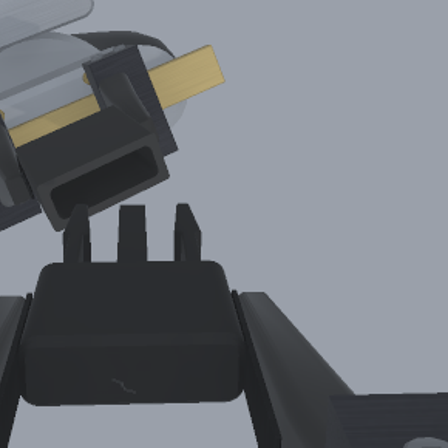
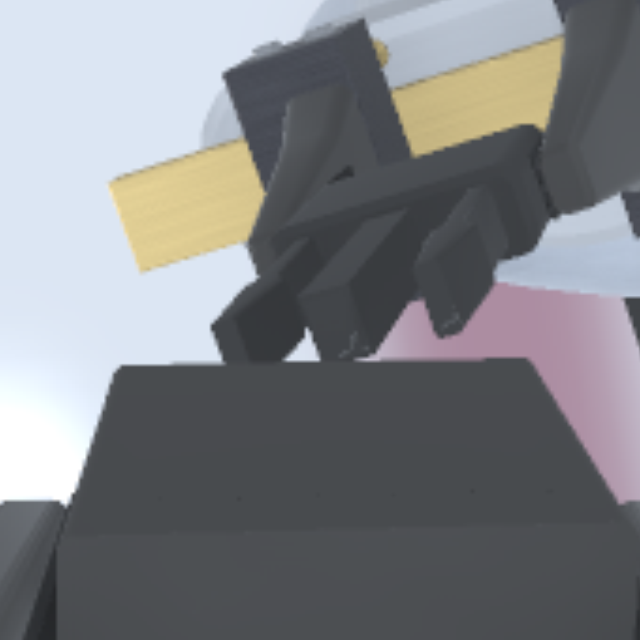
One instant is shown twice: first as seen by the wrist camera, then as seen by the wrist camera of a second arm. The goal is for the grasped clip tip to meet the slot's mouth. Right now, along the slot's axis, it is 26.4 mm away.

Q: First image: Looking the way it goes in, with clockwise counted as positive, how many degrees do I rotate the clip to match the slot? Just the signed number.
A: -20
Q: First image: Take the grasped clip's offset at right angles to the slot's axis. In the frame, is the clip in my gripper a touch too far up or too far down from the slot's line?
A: up
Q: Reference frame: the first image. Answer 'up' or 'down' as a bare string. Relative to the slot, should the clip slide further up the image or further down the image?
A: down
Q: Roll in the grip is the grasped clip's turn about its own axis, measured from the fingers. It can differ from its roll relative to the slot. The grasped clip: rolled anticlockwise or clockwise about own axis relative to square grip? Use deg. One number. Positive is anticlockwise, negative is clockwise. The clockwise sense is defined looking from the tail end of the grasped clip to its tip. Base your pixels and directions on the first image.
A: 0
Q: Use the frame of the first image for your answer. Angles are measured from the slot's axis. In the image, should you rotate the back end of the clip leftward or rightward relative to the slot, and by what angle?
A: Rightward, 18°
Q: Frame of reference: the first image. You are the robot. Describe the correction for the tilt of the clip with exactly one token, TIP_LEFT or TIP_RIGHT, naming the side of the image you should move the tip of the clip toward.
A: TIP_LEFT
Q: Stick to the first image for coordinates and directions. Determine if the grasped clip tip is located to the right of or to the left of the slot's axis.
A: left
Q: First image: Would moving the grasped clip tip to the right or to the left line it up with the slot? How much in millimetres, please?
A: 2 mm right
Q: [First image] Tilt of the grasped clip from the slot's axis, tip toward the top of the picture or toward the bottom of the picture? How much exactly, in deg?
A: 1° up
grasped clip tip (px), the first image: [132, 220]
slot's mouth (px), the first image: [105, 182]
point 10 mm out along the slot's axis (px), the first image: [118, 196]
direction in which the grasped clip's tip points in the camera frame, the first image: [-0.04, -0.20, 0.98]
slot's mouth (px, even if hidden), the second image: [325, 447]
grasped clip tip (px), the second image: [334, 328]
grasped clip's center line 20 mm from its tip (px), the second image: [386, 261]
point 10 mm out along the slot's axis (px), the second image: [320, 405]
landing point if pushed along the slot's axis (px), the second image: [350, 420]
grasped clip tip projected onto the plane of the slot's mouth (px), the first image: [96, 178]
